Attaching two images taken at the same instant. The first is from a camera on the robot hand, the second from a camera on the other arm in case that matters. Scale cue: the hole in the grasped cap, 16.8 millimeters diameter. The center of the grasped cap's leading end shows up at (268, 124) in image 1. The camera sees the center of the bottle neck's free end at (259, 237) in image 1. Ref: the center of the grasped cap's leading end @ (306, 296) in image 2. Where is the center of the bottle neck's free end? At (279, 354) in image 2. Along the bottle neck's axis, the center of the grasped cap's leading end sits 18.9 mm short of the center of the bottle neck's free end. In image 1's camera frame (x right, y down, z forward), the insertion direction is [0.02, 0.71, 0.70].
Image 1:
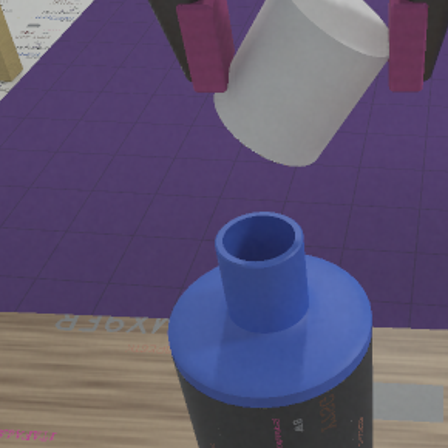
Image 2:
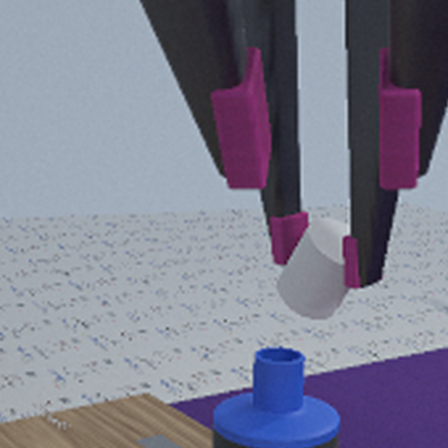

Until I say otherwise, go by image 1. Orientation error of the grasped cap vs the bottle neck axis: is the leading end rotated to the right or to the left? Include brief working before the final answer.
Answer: Leading end at (268, 124)
20 mm back along its center line: (328, 29)
If it were straight, that would be at (254, 7)
The difference has a component of 70.8 px to the right
At about 6.49 px/mm, that's 70.8 / 6.49 = 10.9 mm
Its back end leans asin(10.9 / 20) = 33° that way, so its leading end points to the left
Answer: left
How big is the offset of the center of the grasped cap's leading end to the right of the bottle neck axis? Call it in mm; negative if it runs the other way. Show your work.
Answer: Leading end at (268, 124), bottle neck at (259, 237)
Gap along the axis ≈ 18.9 mm
Pushed straight on, it lands at (278, 212)
Its miss has a component of 22.4 px to the right
Scale that way ≈ 5.4 px/mm
Offset = 22.4 / 5.4 = 4.1 mm
Answer: 4.1
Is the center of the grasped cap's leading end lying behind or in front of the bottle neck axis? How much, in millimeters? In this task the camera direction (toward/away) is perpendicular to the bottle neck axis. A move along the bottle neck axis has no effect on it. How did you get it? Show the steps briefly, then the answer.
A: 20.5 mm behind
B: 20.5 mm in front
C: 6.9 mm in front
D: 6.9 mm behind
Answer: Image 1: leading end at (268, 124), bottle neck at (259, 237)
Image 2: leading end at (306, 296), bottle neck at (279, 354)
Let g be the gap along the axis, d the offset away from image 1's camera, and s the offset to the right in image 1
s ≈ 4.1 mm
In image 1 it looks 19.0 mm out along the axis: 0.78 g + 0.62 d - 0.01 s = 19.0
In image 2 it looks 7.5 mm across the axis (right is positive): 0.61 d + 0.8 s = 7.5
Solving: g = 18.9 mm, d = 6.9 mm
Answer: D
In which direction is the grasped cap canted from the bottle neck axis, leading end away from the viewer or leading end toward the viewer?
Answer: away
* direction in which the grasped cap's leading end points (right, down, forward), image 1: [-0.54, 0.59, 0.60]
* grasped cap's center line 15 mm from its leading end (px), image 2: (327, 262)
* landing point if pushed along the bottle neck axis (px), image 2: (303, 353)
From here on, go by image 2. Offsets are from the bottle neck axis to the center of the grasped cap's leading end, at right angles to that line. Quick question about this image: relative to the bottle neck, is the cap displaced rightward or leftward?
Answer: It's displaced rightward.
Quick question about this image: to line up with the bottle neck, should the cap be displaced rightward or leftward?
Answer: It should be displaced leftward.
